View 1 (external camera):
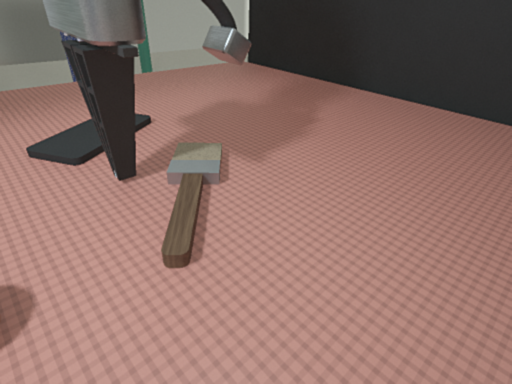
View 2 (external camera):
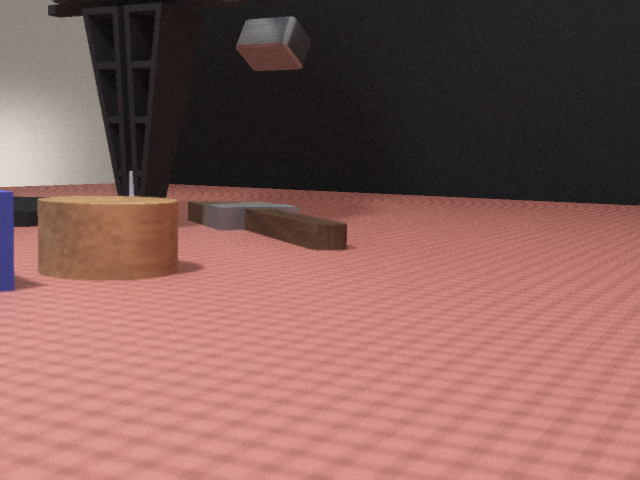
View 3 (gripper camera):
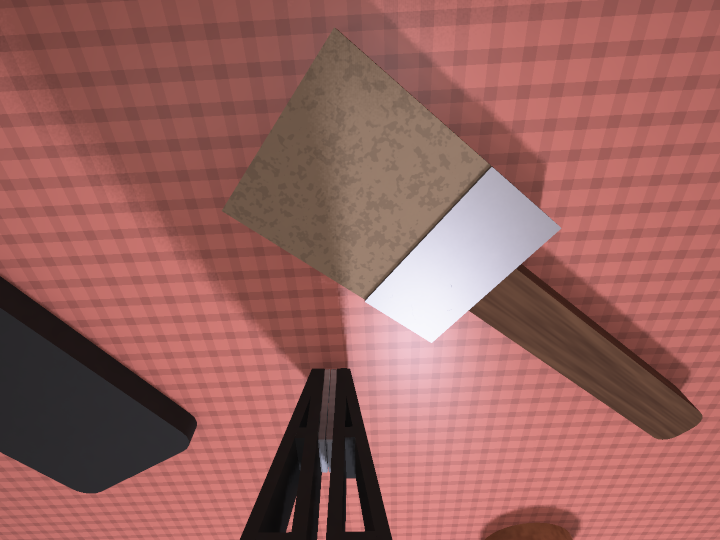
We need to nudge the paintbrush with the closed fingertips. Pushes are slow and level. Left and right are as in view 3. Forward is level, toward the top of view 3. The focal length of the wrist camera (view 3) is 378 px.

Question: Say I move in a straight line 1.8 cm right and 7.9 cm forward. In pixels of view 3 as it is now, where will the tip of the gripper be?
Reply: (388, 168)

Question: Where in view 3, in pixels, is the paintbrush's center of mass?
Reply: (481, 276)

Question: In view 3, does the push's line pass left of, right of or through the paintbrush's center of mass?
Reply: Left of it

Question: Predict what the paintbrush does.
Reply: It slides, and turns clockwise by about 25° (seen from above).
